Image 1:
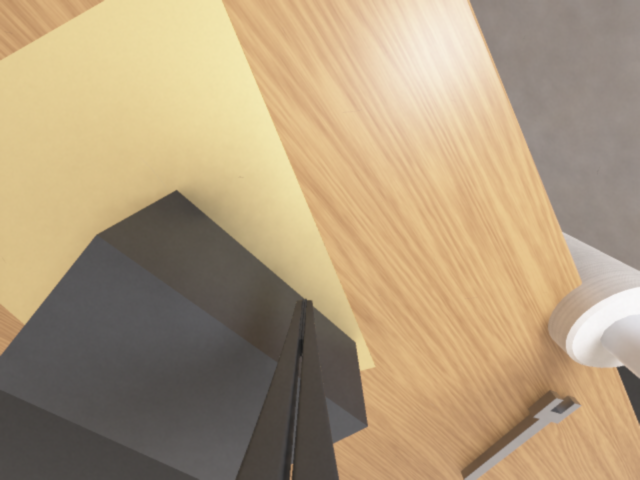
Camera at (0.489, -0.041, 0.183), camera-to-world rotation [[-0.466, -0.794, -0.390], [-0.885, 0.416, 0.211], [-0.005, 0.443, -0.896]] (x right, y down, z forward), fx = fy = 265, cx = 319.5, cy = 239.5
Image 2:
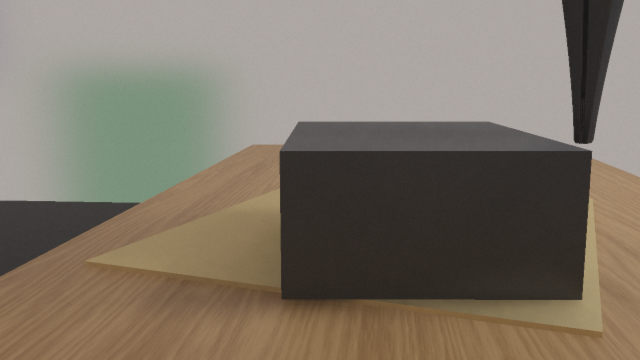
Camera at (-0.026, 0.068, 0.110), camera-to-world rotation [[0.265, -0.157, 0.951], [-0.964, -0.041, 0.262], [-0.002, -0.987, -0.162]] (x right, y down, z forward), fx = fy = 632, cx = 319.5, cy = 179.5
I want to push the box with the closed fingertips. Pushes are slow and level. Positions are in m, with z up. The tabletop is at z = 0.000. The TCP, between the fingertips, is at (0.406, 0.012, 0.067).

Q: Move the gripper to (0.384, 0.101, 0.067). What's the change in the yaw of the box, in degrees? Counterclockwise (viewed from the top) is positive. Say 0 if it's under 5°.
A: 0
